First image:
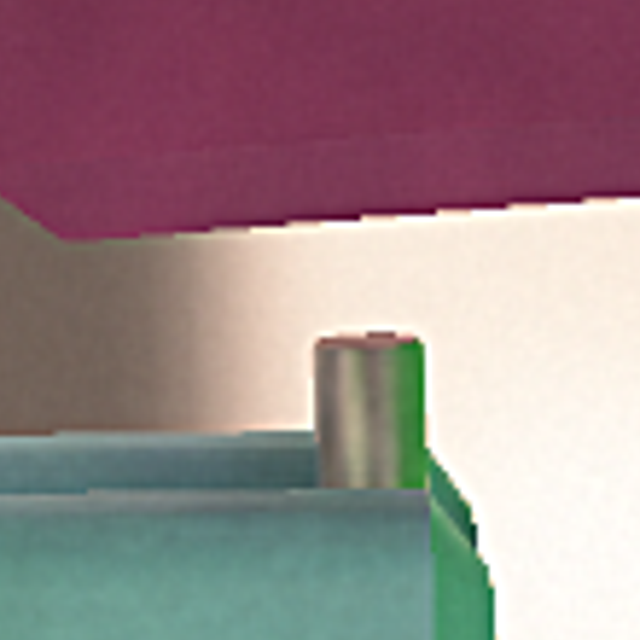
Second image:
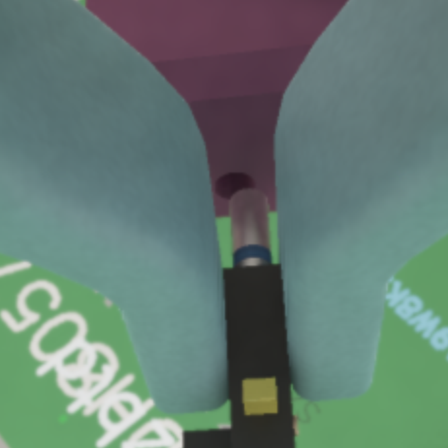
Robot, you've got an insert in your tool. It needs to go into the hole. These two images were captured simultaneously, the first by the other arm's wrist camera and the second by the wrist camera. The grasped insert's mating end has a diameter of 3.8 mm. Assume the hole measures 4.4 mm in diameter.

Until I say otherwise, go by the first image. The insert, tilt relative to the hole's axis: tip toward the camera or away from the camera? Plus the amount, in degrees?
Toward, 1.2°
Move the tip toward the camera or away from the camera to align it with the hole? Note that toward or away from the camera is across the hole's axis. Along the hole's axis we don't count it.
Away
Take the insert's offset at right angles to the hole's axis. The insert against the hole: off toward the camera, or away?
toward the camera
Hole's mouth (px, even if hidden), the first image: (461, 187)
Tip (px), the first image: (366, 340)
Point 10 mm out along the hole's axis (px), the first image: (484, 473)
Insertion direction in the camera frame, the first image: [-0.08, -1.00, -0.01]
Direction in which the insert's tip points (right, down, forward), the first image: [-0.05, -1.00, -0.04]
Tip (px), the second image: (248, 201)
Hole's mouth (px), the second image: (234, 186)
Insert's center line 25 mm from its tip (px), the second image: (262, 429)
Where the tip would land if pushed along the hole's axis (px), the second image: (244, 160)
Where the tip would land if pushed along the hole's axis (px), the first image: (355, 197)
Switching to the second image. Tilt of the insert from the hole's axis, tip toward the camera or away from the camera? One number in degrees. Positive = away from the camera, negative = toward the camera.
2.0
